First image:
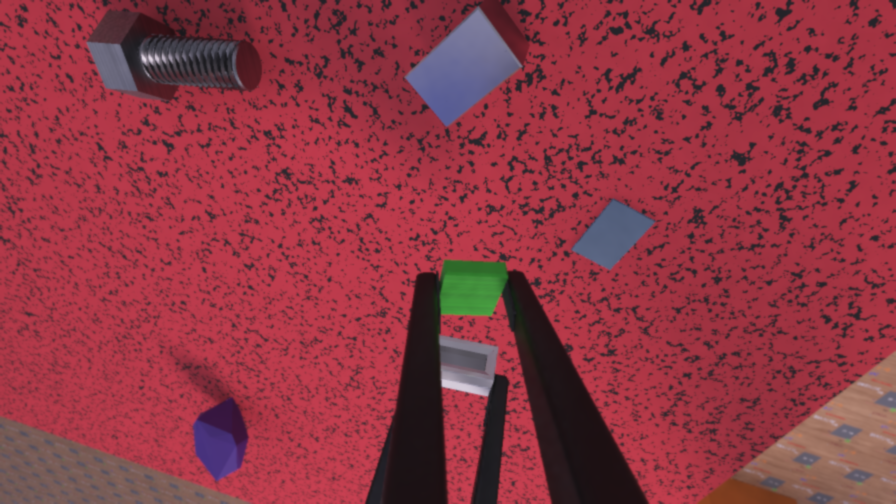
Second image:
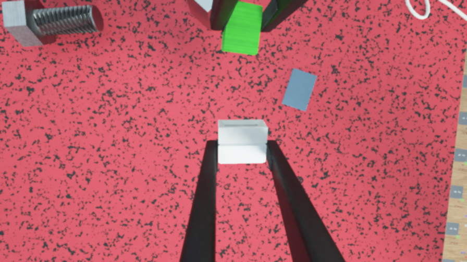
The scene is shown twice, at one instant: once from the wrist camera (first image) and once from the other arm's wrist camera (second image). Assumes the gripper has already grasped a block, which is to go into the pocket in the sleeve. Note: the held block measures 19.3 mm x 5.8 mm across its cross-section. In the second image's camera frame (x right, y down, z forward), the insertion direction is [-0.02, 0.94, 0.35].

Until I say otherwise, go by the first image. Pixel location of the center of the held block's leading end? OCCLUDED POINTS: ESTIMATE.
(462, 308)
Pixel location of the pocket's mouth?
(462, 356)
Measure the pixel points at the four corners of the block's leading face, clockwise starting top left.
(437, 302), (487, 304), (488, 314), (437, 313)
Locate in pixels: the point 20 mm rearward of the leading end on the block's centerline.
(473, 276)
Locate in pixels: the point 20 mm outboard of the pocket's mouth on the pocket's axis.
(465, 337)
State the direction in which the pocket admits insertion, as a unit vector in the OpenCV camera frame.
[-0.03, 0.53, 0.85]
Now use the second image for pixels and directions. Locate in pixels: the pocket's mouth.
(241, 123)
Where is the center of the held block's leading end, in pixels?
(239, 53)
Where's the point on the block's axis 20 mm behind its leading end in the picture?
(243, 13)
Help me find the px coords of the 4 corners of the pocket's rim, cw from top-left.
(224, 121), (258, 121), (260, 124), (225, 125)
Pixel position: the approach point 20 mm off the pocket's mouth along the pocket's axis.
(243, 90)
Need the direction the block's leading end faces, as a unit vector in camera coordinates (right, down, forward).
[-0.10, 0.96, 0.25]
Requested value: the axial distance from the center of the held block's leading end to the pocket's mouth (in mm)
40.1 mm
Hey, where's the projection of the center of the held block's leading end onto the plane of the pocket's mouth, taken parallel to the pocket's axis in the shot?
(237, 122)
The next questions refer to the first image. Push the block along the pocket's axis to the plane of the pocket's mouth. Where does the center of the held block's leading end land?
(457, 350)
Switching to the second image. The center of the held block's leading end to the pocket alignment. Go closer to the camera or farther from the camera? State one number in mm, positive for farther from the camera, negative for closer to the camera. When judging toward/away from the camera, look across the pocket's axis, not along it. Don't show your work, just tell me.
-1.7
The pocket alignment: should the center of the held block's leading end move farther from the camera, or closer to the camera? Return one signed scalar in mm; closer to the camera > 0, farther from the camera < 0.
1.7
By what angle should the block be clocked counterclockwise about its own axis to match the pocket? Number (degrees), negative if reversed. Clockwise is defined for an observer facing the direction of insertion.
-14
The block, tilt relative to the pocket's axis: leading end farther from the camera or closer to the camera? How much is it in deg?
closer, 6°
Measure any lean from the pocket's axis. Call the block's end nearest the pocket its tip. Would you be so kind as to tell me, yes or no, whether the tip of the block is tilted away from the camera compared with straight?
No
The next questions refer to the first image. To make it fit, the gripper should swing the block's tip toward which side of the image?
Right
